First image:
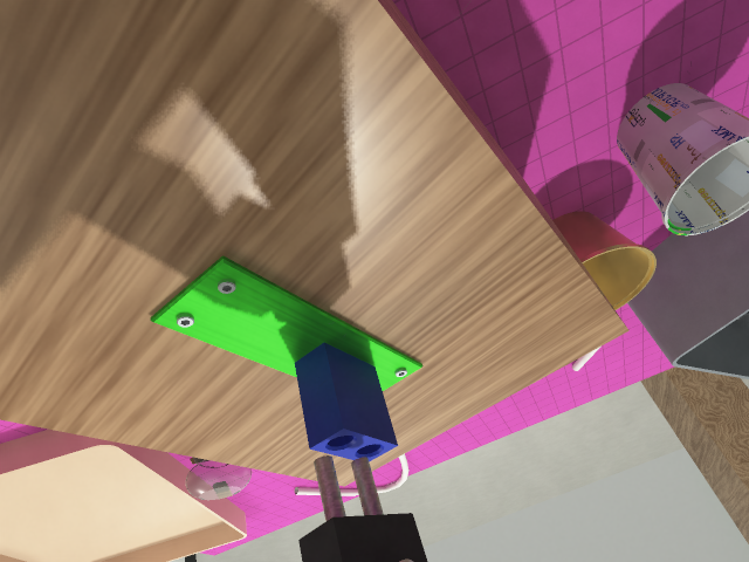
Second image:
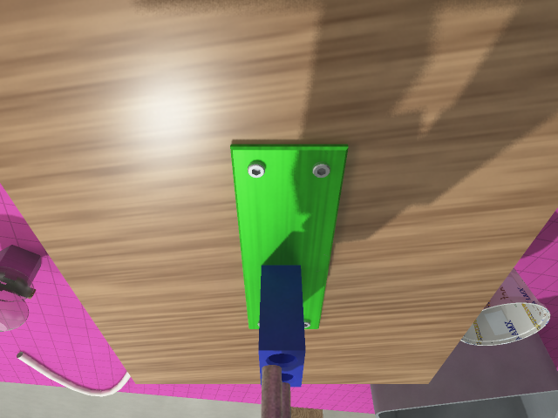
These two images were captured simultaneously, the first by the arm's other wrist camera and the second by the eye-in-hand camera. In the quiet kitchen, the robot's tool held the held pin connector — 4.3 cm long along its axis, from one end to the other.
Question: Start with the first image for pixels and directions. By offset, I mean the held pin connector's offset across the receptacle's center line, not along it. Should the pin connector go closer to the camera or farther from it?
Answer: Farther
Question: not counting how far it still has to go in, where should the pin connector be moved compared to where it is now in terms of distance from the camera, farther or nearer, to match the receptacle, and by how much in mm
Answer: farther, 3.8 mm
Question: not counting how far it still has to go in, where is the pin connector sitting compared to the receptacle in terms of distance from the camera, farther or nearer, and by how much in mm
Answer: nearer, 3.8 mm
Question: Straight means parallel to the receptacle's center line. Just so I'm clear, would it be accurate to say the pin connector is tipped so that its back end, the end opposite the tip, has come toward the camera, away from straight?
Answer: No
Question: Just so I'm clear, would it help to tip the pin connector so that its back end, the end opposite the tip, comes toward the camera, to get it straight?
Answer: Yes
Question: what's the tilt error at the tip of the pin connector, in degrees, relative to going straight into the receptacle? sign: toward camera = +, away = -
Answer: +2°
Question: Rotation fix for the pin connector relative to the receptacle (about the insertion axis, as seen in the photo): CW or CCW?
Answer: CW
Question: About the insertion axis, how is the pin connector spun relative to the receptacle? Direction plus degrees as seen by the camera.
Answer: CCW 12°
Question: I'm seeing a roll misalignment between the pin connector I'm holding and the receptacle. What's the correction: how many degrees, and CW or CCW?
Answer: 12° CW
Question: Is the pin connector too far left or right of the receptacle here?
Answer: left
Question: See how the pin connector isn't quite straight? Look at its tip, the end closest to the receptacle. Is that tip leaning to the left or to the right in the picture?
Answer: Left
